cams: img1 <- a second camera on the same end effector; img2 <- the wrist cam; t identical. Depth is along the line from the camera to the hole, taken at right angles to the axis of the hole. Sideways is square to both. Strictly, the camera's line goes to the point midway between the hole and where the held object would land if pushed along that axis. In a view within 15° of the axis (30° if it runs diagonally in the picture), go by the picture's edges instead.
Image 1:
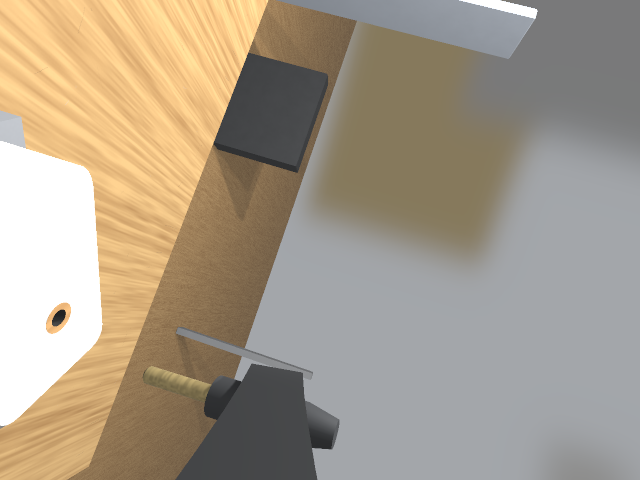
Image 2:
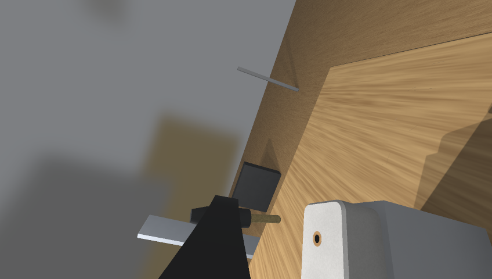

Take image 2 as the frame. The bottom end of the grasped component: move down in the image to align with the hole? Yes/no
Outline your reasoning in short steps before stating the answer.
Tip at (279, 219), hole at (317, 238)
Gap along the axis ≈ 24.6 mm
Pushed straight in, it lands at (319, 228)
Its miss has a component of 10.6 px up in the image
Scale that way ≈ 1.98 px/mm
Offset = 10.6 / 1.98 = 5.4 mm
Answer: yes

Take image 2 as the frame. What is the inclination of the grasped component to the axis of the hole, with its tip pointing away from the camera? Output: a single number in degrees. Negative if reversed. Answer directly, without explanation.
+5

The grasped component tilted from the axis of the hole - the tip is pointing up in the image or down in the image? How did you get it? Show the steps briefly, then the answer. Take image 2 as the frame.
Tip at (279, 219)
30 mm back along its center line: (224, 217)
If it were straight, that would be at (225, 206)
The difference has a component of 10.2 px down in the image
At about 2.19 px/mm, that's 10.2 / 2.19 = 4.7 mm
Its rear end leans asin(4.7 / 30) = 9° that way, so its tip points up in the image
Answer: up
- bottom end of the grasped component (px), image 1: (146, 374)
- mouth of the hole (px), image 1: (58, 317)
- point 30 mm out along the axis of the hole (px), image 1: (174, 358)
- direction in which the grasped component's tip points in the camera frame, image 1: [-0.95, -0.19, 0.25]
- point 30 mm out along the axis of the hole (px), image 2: (267, 227)
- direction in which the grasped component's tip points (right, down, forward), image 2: [0.93, 0.17, 0.31]
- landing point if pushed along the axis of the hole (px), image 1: (53, 340)

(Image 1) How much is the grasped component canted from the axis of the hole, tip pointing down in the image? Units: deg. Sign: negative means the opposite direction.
+2

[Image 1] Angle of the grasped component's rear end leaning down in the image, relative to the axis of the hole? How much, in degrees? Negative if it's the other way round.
-2

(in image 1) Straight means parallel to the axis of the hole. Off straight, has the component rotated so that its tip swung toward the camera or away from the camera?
Away from the camera

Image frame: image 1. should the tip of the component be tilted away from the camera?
no
